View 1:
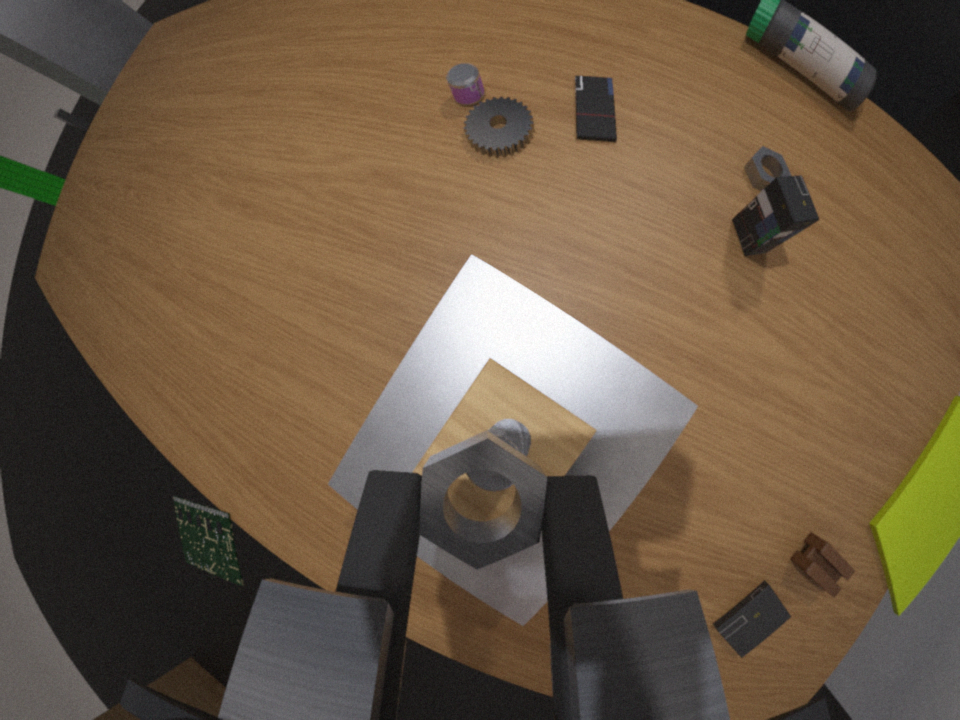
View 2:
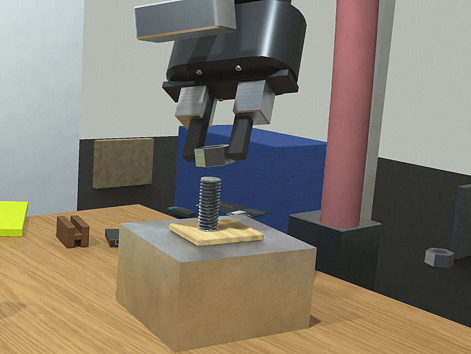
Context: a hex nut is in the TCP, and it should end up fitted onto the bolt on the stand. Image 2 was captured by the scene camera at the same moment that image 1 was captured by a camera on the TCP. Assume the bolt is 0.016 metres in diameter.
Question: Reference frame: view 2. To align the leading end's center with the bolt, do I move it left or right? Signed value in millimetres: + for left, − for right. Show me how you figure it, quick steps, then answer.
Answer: Leading end at (215, 164), bolt at (211, 178)
Gap along the axis ≈ 10.3 mm
Pushed straight on, it lands at (214, 177)
Its miss has a component of 3.6 px right
Scale that way ≈ 1.32 px/mm
Offset = 3.6 / 1.32 = 2.7 mm
Answer: 2.7
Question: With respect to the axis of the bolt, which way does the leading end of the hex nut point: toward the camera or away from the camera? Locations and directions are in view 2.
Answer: Toward
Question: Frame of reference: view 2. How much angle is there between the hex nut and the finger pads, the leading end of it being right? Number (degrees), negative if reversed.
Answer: 1
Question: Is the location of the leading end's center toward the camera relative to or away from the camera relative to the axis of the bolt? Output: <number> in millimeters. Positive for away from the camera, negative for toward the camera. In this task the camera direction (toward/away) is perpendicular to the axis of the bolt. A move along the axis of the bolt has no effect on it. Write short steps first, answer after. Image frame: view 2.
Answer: View 2: leading end at (215, 164), bolt at (211, 178)
View 1: leading end at (481, 490), bolt at (492, 464)
Let g be the gap along the axis, d the offset away from view 2's camera, and s the offset to the right in view 2
s ≈ 2.7 mm
In view 2 it looks 10.7 mm out along the axis: 0.98 g + 0.19 d = 10.7
In view 1 it looks 1.5 mm across the axis (right is positive): 0.85 d - 0.52 s = 1.5
Solving: g = 10.3 mm, d = 3.4 mm
Answer: 3.4
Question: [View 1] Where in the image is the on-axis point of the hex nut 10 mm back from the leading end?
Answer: (482, 502)
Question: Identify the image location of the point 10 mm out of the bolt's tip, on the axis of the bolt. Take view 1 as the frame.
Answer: (486, 473)
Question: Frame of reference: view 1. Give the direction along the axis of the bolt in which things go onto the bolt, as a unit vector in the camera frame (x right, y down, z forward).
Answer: [0.18, 0.04, 0.98]
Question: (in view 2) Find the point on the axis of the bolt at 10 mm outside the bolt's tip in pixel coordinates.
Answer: (211, 165)
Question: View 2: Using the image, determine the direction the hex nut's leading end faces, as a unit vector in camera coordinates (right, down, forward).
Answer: [0.10, 0.99, 0.12]
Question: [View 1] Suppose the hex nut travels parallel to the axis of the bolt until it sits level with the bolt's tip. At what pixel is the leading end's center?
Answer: (488, 479)
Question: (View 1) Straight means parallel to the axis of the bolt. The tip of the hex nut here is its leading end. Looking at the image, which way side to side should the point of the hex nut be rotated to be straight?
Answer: Right
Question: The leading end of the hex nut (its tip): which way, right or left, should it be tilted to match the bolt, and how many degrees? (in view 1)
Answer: Right, 11°
